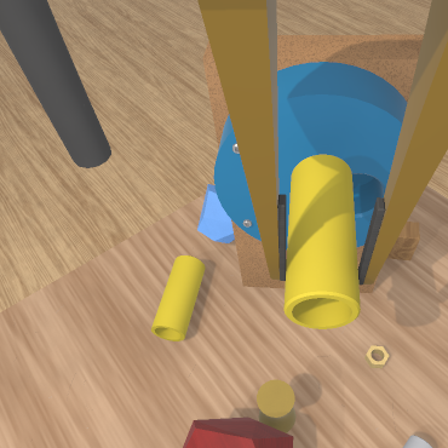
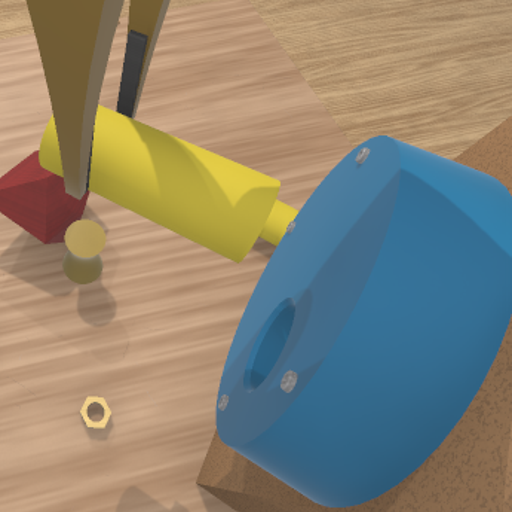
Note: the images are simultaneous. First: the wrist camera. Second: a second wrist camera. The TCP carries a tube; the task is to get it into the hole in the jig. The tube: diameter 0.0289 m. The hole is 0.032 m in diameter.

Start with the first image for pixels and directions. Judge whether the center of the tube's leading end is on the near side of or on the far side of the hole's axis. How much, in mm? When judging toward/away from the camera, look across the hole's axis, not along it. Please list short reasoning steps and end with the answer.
The first image: tip at [321, 179], hole at [354, 197]
The second image: tip at [257, 222], hole at [268, 343]
Let g be the gap along the axis, d the offset away from the first image's camera, and s the offset to the right in the first image
s ≈ -17.0 mm
In the first image it looks -9.6 mm out along the axis: 0.7 g + 0.71 d + 0.04 s = -9.6
In the second image it looks 16.8 mm out along the axis: 0.97 g + 0.21 d - 0.11 s = 16.8
Solving: g = 23.0 mm, d = -35.3 mm
Answer: Near side, 35.3 mm
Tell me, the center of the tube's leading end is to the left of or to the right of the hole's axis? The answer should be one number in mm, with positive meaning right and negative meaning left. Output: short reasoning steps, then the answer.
Tip at [321, 179], hole at [354, 197]
Gap along the axis ≈ 22.9 mm
Pushed straight in, it lands at [322, 147]
Its miss has a component of 32.0 px left
Scale that way ≈ 1.88 px/mm
Offset = 32.0 / 1.88 = 17.0 mm
Answer: -17.0
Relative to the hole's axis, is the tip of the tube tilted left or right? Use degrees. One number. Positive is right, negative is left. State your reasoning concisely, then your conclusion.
Tip at [321, 179]
50 mm back along its center line: [321, 264]
If it were straight, that would be at [318, 264]
The difference has a component of 2.6 px right
At about 2.45 px/mm, that's 2.6 / 2.45 = 1.1 mm
Its rear end leans asin(1.1 / 50) = 1° that way, so its tip points left
Answer: -1
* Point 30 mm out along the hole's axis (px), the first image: [356, 237]
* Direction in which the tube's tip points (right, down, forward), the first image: [0.07, -0.85, 0.52]
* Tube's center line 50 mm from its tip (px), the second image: [114, 156]
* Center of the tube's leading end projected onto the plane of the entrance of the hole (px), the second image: [333, 258]
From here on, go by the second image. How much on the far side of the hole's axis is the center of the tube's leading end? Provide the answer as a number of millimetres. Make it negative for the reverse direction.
-20.2
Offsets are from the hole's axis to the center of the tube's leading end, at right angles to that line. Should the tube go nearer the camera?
No
